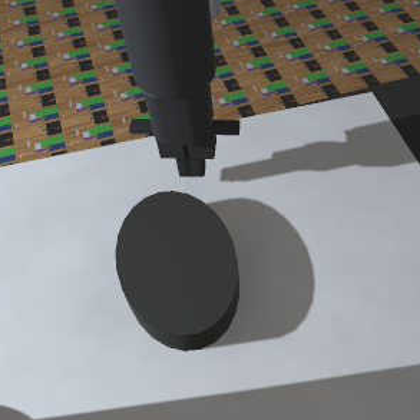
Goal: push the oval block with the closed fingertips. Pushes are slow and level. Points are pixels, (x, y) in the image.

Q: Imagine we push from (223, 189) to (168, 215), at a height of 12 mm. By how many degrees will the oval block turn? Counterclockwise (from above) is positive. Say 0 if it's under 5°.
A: 23

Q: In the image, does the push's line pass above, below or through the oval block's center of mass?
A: Above it

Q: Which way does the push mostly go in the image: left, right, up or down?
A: left
